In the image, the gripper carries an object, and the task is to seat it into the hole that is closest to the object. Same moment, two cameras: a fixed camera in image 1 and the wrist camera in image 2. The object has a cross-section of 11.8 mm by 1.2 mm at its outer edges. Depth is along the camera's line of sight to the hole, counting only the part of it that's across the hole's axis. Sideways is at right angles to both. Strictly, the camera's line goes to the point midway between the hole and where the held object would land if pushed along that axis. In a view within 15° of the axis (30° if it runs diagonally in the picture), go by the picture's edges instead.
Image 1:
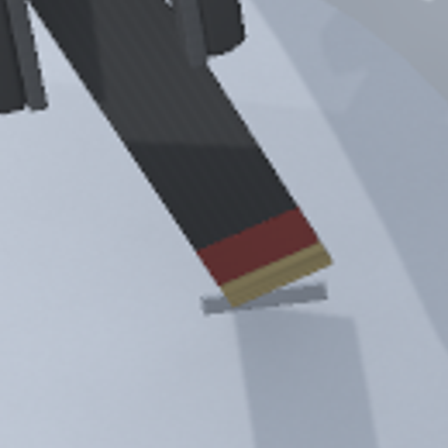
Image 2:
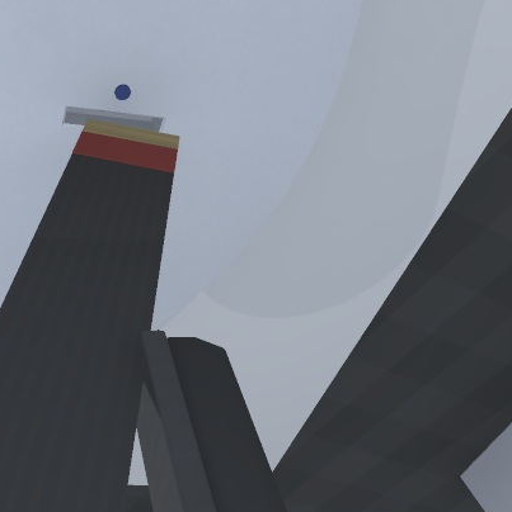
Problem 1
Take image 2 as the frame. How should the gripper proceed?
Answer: Tilt the object's rear end 16° to the right and 12° away from the viewer, pivoting on its tip. Twist it 4° clockwise, as seen from its rear end. Shift the object 2 mm to the left and 1 mm toward the viewer. Then guide it straight in.
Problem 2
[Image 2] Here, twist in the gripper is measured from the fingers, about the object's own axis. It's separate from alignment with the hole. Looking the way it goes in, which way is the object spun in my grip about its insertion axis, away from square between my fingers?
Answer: Clockwise
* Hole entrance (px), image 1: [264, 297]
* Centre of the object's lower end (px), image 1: [281, 282]
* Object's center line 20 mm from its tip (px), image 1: [208, 170]
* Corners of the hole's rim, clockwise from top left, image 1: [203, 297], [322, 282], [325, 298], [205, 312]
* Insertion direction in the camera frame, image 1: [-0.02, 0.64, 0.76]
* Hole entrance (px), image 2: [114, 121]
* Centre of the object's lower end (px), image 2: [132, 131]
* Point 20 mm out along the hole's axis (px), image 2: [151, 206]
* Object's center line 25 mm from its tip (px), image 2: [101, 233]
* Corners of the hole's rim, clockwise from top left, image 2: [67, 108], [163, 119], [158, 134], [64, 124]
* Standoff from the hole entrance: 2 mm
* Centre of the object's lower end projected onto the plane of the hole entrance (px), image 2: [128, 124]
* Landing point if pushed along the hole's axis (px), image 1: [282, 295]
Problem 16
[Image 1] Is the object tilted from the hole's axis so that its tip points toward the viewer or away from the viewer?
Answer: Away
